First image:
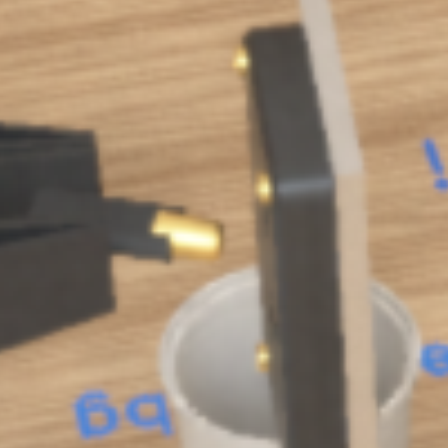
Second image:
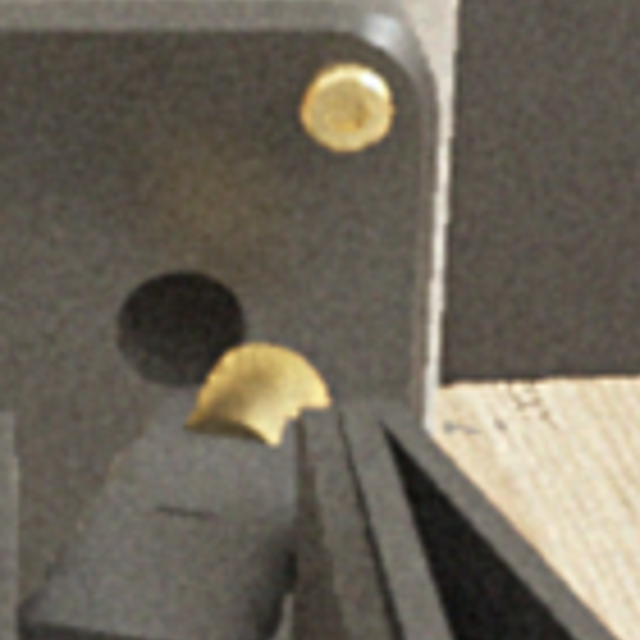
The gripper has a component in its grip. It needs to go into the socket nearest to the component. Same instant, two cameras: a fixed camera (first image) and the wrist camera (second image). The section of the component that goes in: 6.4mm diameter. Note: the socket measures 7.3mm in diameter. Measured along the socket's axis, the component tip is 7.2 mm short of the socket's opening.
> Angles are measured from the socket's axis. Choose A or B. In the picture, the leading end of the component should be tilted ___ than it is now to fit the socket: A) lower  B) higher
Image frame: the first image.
B
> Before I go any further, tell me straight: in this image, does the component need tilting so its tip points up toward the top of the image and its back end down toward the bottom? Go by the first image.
Yes
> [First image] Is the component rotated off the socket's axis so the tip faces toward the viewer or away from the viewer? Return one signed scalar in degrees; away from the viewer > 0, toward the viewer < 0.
-12
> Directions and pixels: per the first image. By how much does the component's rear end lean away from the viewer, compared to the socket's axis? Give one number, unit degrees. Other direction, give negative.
12
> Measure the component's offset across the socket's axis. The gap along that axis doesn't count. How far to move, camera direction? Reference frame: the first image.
3.1 mm away from the camera.
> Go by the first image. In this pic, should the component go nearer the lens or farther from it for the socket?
Farther
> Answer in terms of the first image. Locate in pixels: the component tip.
(221, 242)
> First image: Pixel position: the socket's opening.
(265, 217)
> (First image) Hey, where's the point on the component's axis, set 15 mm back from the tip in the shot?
(122, 226)
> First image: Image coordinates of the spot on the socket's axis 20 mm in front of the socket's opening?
(132, 233)
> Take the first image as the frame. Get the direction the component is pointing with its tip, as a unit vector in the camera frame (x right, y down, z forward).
[0.98, 0.15, -0.13]
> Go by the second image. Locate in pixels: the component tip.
(270, 394)
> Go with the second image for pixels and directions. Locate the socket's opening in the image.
(180, 330)
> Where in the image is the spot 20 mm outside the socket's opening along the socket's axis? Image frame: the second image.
(209, 529)
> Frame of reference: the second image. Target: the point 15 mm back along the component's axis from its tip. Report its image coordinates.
(199, 527)
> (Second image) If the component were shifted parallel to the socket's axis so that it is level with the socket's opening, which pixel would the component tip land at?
(257, 329)
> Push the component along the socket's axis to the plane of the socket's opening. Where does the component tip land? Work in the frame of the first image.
(269, 236)
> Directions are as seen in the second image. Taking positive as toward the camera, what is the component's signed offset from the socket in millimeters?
-0.7 mm
